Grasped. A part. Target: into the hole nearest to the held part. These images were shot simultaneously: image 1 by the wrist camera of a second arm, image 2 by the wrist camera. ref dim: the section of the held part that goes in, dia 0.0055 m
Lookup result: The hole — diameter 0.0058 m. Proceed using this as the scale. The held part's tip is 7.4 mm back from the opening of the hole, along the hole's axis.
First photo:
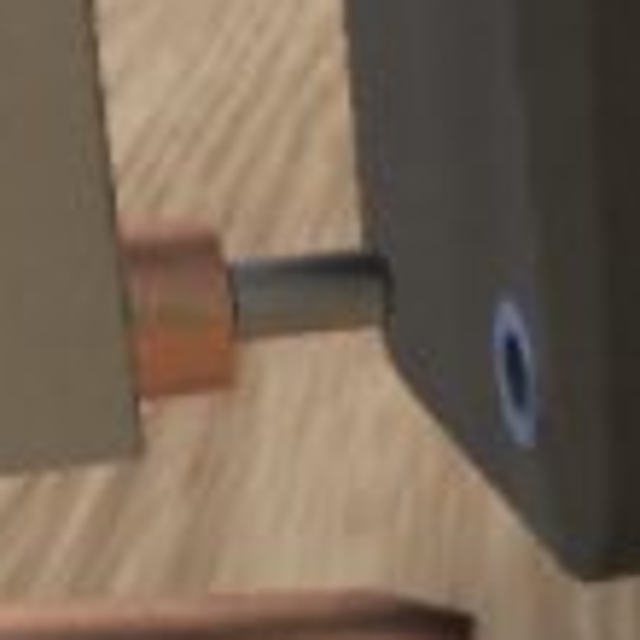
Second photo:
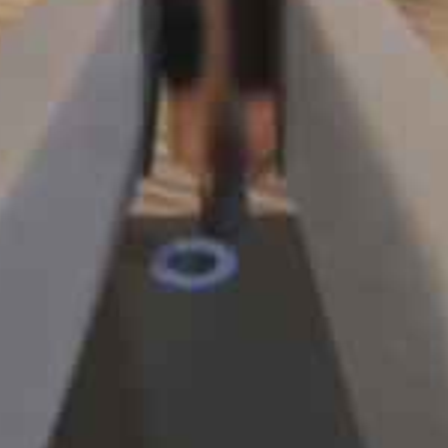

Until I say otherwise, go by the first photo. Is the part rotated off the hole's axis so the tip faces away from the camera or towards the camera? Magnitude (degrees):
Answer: Away, 1°
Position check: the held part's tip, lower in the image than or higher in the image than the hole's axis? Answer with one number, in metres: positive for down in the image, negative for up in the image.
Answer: -0.0068
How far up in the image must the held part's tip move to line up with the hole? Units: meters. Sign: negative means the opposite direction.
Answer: -0.0068
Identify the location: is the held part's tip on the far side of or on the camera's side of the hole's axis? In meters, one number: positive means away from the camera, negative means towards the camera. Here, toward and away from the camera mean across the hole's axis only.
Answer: 0.0021
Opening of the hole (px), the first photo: (516,373)
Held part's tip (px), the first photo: (386,285)
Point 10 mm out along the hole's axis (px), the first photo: (367,392)
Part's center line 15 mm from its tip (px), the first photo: (153,309)
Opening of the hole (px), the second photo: (192,262)
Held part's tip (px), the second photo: (225,233)
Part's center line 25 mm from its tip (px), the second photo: (217,26)
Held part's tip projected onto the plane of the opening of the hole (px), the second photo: (226,291)
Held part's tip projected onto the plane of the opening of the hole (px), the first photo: (495,273)
